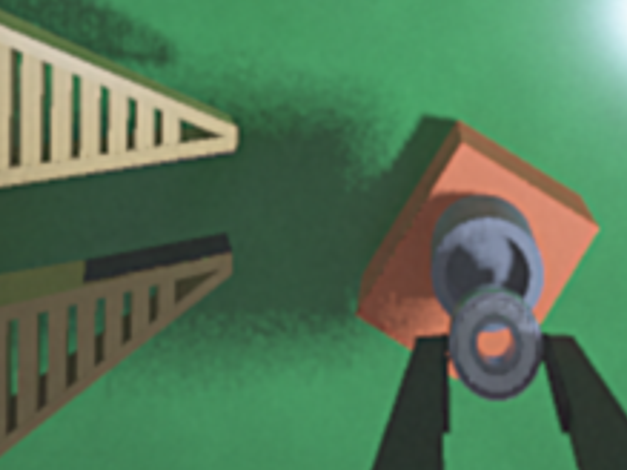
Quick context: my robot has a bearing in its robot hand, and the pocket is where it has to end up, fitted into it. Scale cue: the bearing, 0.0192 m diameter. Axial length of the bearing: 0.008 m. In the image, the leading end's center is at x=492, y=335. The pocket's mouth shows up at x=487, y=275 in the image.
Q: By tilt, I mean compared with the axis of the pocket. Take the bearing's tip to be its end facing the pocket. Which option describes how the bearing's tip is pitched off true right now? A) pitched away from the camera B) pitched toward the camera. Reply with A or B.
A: A

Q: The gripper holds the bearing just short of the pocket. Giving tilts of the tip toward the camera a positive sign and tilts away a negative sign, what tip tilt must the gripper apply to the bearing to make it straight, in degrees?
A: +21°

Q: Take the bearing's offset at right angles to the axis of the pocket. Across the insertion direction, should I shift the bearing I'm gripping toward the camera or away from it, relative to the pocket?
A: I should shift it toward the camera.

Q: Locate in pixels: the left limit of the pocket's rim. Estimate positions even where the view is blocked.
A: x=445, y=282

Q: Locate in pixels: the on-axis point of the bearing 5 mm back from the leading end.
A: x=494, y=341

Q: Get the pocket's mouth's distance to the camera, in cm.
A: 16.9 cm

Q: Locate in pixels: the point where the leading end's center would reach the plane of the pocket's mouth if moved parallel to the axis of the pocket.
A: x=486, y=300

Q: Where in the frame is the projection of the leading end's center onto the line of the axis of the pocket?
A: x=493, y=308

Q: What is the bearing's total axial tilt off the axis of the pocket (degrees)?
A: 21 degrees
